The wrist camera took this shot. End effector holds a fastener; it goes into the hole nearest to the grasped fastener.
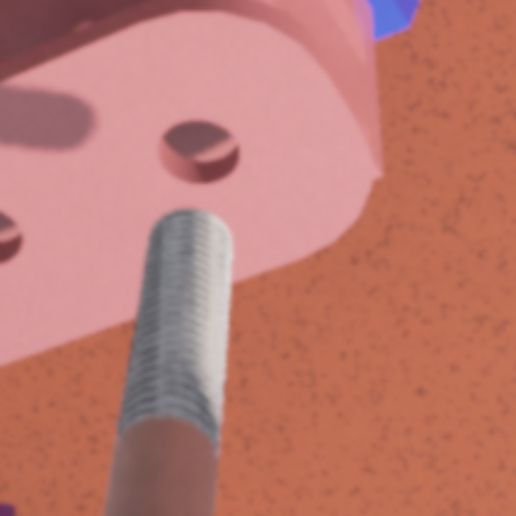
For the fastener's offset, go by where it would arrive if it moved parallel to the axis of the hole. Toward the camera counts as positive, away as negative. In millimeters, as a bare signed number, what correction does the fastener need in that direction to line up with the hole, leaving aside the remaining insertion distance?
-5.1

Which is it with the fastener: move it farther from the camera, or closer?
Move it farther from the camera, 5.1 mm.

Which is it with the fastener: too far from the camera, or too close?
Too close to the camera, 5.1 mm.

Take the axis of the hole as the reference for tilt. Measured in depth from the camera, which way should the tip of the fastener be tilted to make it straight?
Toward the camera
